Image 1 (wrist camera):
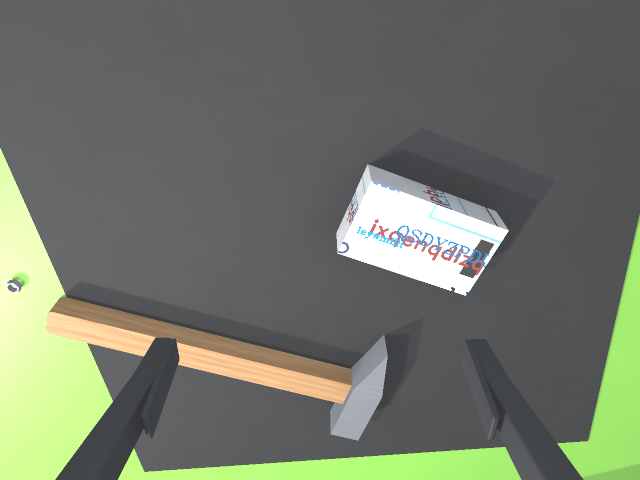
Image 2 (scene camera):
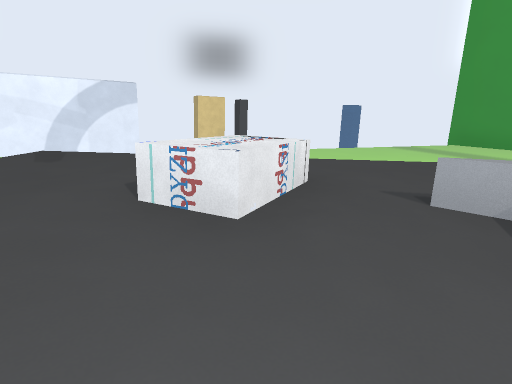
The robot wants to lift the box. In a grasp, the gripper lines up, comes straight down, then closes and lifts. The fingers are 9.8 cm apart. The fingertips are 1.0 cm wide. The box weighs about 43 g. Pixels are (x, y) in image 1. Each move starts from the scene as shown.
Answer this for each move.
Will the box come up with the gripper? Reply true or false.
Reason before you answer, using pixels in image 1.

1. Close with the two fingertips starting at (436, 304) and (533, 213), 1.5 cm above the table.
Way in: clear.
The fingers overlap it by 1.4 cm from their tips.
They meet a corner or a slope.
That's too steep for friction to hold.
Answer: false

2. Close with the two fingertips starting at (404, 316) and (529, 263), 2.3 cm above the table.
Way in: clear.
The fingers overlap it by 0.6 cm from their tips.
They meet a corner or a slope.
That's too steep for friction to hold.
Answer: false

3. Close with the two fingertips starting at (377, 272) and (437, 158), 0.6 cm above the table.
Way in: clear.
The fingers overlap it by 2.3 cm from their tips.
Width at the pads: 5.7 cm
Once gripped, the pads press on it head-on.
Weight: about 43 g
Center of mass: (418, 231), 1.0 cm horizontally from the middle of where it's gripped
The pads can hold that.
Answer: true
